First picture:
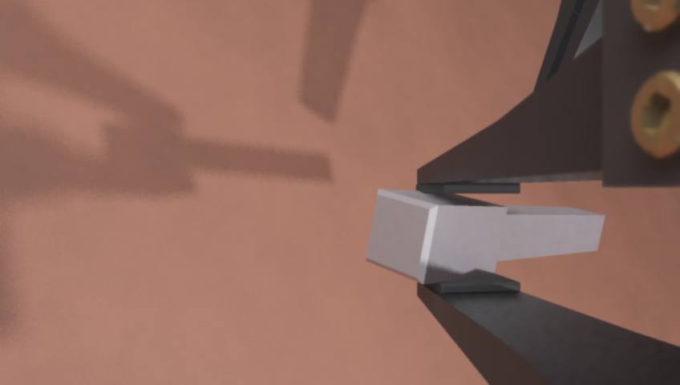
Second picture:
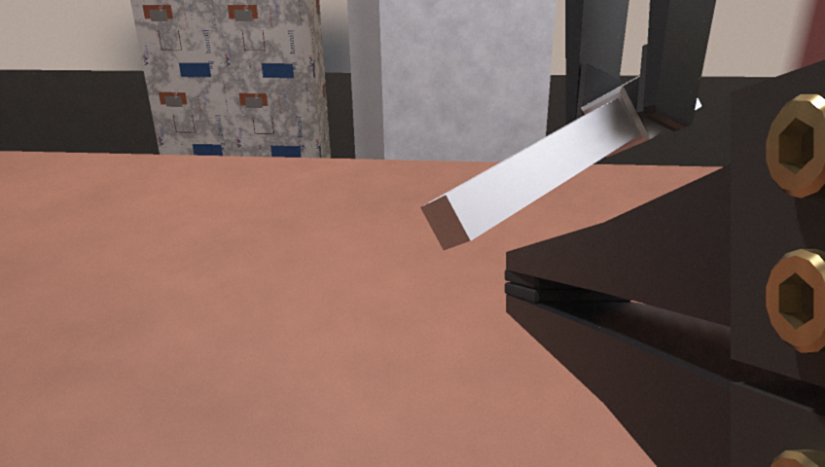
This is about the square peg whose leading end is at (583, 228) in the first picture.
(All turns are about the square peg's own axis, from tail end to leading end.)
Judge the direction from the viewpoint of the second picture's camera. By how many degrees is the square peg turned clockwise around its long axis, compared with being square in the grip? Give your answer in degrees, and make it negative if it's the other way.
-12
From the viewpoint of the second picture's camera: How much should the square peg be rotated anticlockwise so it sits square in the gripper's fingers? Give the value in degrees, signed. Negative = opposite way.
-12
